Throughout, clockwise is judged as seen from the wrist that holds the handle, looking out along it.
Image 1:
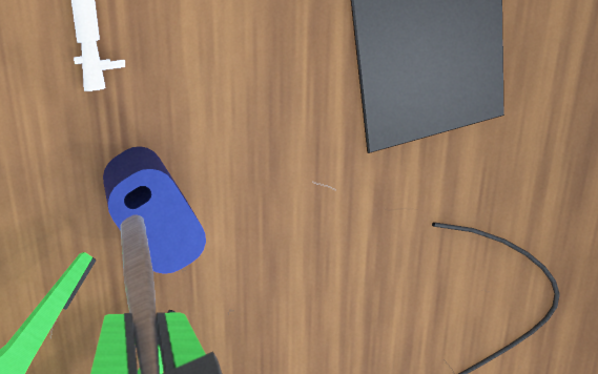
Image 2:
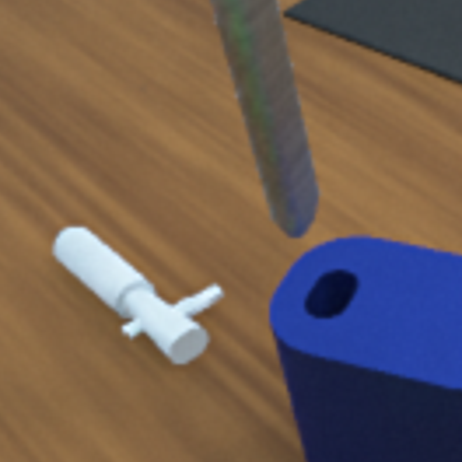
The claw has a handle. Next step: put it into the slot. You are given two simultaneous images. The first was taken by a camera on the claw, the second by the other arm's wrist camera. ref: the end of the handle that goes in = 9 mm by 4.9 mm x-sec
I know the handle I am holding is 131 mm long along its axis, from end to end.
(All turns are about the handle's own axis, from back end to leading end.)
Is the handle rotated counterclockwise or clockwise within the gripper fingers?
Counterclockwise
